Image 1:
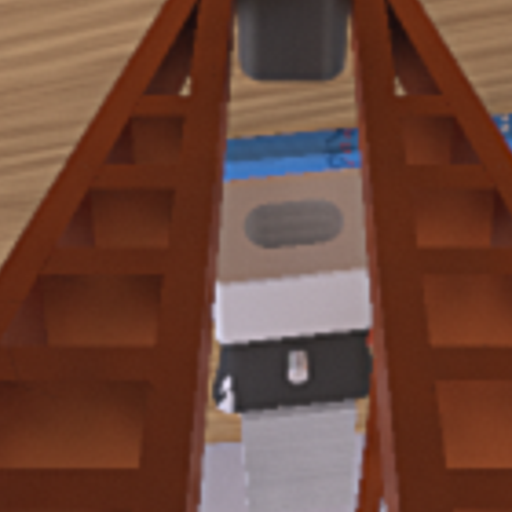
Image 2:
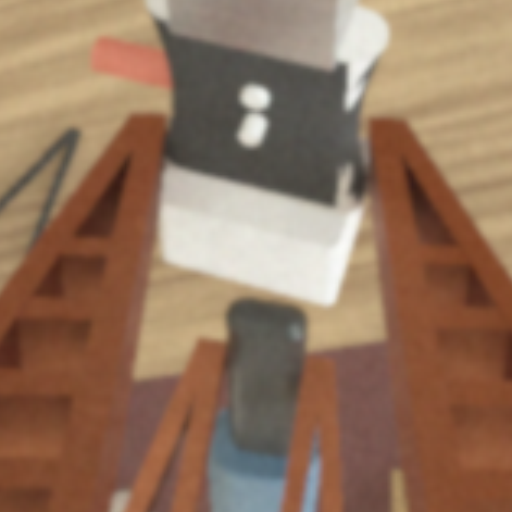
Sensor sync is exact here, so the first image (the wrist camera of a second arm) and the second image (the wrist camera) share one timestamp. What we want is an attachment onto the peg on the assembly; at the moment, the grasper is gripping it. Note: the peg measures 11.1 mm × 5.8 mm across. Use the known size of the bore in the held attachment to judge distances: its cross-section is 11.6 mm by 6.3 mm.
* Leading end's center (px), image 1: (293, 223)
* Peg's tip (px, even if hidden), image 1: (292, 70)
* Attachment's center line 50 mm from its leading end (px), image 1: (296, 434)
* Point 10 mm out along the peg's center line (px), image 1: (292, 132)
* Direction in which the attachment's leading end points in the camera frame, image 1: [-0.01, -0.73, -0.68]
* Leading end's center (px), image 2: (264, 231)
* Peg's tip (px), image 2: (267, 313)
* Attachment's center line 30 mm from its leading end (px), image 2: (265, 57)
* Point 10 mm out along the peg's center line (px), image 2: (268, 274)
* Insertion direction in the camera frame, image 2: [0.00, 0.60, 0.80]
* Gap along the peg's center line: 23 mm
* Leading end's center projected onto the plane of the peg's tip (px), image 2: (262, 328)
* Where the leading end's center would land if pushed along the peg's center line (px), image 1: (294, 87)
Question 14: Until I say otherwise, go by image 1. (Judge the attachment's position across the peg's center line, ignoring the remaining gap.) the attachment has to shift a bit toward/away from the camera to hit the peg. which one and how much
away, 2 mm
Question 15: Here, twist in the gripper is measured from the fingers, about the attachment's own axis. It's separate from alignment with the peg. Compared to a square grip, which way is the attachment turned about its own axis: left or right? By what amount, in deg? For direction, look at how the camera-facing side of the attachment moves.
Right, 16°
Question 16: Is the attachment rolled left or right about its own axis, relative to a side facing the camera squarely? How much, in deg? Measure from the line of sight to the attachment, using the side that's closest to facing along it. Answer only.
Right, 6°
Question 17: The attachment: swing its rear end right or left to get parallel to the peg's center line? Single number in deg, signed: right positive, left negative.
0
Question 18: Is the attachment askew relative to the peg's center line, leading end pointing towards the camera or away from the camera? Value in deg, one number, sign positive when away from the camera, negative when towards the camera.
0
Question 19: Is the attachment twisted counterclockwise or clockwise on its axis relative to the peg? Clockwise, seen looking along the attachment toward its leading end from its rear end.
Clockwise
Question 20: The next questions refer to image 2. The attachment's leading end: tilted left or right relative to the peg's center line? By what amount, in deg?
0°
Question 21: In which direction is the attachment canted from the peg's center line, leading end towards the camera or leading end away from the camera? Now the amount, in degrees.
0°
